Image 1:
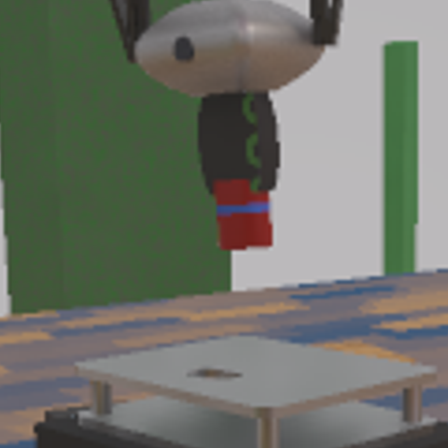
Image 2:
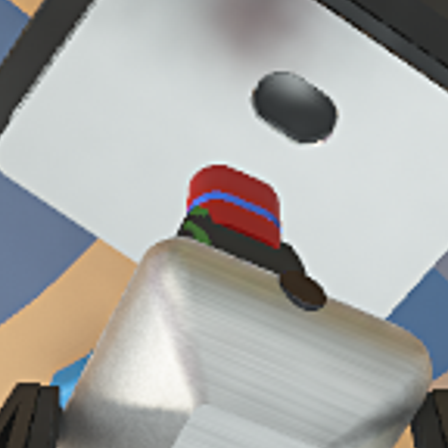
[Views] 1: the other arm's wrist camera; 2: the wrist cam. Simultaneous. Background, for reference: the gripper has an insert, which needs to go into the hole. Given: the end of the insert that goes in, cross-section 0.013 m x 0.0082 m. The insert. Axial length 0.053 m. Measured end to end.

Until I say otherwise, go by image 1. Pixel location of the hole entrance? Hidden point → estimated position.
(214, 373)
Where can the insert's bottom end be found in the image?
(246, 247)
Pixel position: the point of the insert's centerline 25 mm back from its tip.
(237, 133)
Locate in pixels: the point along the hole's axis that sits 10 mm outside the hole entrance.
(213, 330)
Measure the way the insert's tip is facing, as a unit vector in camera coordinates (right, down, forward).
[0.07, 0.98, 0.18]
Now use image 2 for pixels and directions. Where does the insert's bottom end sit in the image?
(233, 195)
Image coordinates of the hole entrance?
(294, 109)
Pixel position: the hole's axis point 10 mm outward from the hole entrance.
(294, 136)
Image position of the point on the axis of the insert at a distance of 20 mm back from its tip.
(234, 280)
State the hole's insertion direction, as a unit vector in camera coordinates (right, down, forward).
[0.11, -0.28, 0.95]
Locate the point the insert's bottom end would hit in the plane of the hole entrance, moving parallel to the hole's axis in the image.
(244, 109)
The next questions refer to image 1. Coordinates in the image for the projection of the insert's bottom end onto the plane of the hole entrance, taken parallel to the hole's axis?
(249, 373)
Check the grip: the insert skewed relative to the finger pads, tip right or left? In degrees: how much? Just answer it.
0 deg
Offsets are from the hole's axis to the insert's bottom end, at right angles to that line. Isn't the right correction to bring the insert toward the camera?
No
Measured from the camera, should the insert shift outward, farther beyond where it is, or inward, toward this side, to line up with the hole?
Outward
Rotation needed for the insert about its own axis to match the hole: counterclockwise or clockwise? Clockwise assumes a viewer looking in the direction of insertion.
Clockwise
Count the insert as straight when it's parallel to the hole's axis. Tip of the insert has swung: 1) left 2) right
2
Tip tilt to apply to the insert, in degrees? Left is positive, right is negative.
+3°
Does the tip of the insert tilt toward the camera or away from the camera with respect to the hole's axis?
Toward
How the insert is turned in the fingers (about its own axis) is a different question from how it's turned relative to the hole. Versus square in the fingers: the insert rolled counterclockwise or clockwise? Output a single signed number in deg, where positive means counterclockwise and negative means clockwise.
-26
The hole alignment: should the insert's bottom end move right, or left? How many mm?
8 mm left
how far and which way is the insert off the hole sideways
8 mm right
